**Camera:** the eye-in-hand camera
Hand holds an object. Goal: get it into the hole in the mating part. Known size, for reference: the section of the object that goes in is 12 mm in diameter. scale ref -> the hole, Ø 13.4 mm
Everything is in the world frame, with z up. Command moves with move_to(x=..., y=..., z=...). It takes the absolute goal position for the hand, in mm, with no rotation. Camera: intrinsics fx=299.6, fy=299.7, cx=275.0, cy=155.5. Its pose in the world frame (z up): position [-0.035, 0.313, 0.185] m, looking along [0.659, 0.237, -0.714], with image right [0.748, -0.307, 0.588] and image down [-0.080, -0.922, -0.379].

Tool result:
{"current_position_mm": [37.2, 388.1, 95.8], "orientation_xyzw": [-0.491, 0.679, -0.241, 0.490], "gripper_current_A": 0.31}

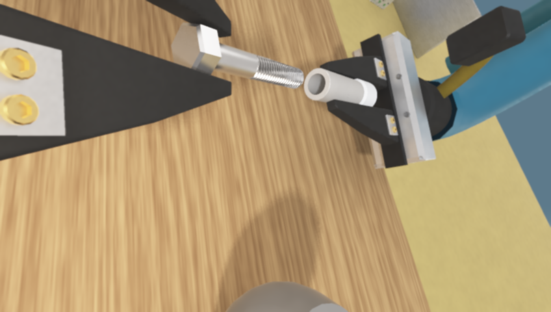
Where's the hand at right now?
[37.2, 388.1, 95.8]
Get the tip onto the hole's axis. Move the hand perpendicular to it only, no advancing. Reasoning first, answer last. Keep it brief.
Now at [37.2, 388.1, 95.8]
Move by [0.0, 0.0, -0.1]
x: 37.2 + 0.0 = 37.2
y: 388.1 + 0.0 = 388.1
z: 95.8 - 0.1 = 95.7
Answer: move_to(x=37.2, y=388.1, z=95.7)
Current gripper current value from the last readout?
0.31 A
